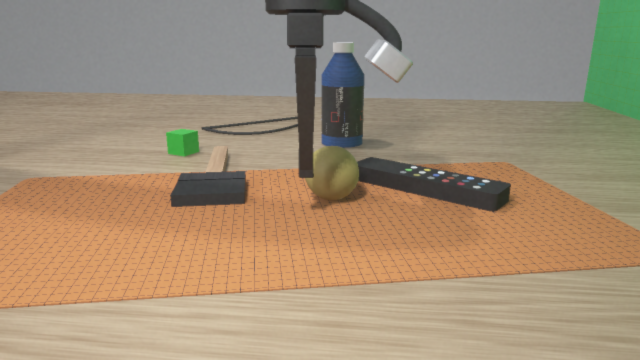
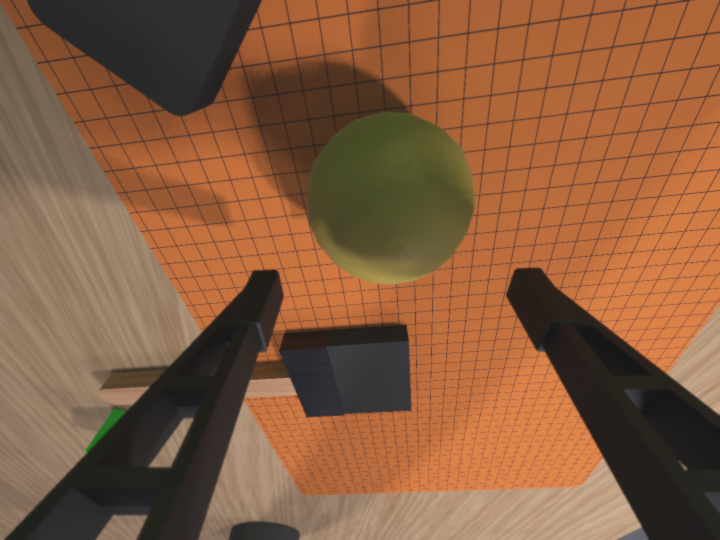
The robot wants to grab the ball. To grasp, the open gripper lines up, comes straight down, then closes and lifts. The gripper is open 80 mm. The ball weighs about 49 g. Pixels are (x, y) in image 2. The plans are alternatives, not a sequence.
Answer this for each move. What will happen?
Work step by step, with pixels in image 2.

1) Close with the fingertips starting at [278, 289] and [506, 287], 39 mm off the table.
Way in: clear.
The fingers overlap it by 4 mm from their tips.
They meet a corner or a slope.
That's too steep for friction to hold.
Answer: It slips out as the fingers close.

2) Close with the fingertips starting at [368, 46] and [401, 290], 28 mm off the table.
Way in: clear.
The fingers overlap it by 25 mm from their tips.
Width at the pads: 53 mm
Once gripped, the pads press on it about 10° from head-on.
Weight: about 49 g
Center of mass: [388, 202], 0 mm horizontally from the middle of where it's gripped
The pads can hold that.
Answer: It's held firmly, and lifts cleanly.

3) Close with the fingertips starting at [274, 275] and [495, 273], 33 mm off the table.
Way in: clear.
The fingers overlap it by 11 mm from their tips.
They meet a corner or a slope.
That's too steep for friction to hold.
Answer: It slips out as the fingers close.
